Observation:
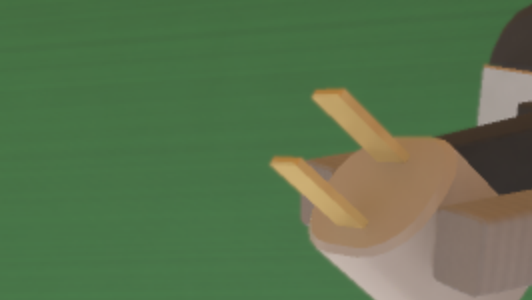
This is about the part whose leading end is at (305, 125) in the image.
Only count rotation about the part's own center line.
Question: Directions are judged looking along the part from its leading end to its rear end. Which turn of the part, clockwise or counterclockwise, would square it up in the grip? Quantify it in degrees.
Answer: clockwise, 10.2°
